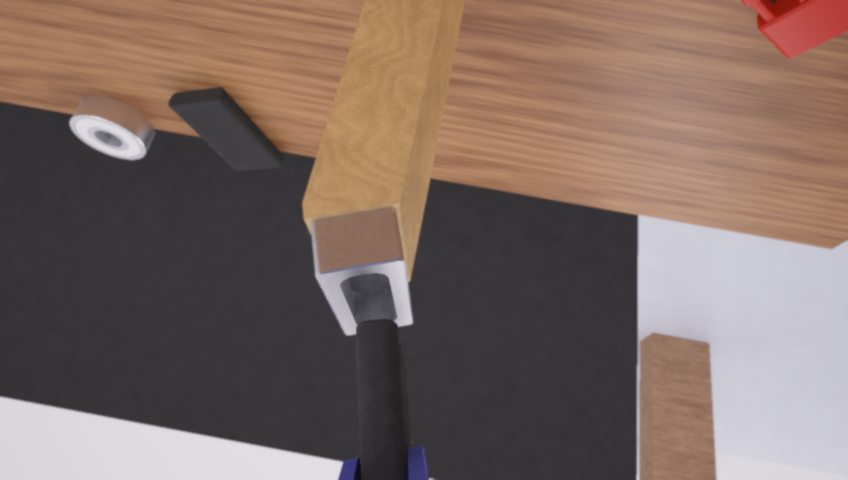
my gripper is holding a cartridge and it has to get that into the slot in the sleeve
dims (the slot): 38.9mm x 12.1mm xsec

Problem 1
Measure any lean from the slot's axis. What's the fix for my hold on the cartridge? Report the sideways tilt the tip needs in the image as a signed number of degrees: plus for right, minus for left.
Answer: -5°
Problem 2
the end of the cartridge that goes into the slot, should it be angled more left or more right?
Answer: left
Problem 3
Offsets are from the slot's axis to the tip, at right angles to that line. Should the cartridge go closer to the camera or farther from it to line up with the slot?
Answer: Closer
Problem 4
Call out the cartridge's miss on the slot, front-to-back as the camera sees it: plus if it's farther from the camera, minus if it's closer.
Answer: +18.6 mm
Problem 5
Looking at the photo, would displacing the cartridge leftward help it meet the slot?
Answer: Yes
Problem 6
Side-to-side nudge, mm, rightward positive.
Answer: -1.5 mm
